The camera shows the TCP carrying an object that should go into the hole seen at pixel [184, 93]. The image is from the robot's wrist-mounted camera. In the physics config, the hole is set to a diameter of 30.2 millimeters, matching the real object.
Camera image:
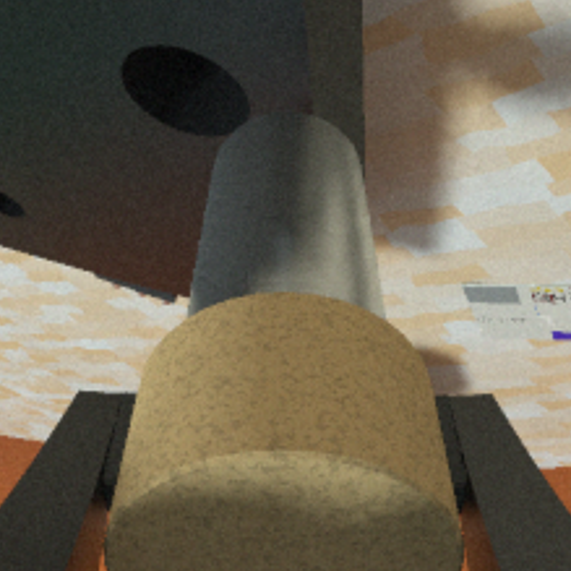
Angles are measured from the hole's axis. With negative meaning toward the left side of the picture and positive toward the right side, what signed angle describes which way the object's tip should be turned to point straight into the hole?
+5°
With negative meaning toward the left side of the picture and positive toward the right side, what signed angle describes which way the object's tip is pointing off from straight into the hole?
-5°
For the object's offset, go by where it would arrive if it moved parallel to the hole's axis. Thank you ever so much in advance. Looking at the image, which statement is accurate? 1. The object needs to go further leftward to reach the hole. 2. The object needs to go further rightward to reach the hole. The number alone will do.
1
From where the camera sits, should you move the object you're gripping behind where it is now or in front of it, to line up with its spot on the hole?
Behind
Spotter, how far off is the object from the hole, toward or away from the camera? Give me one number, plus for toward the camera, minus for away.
+11.2 mm
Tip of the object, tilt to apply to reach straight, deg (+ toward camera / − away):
33°
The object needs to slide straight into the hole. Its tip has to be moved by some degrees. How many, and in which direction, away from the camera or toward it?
33 degrees, toward the camera.
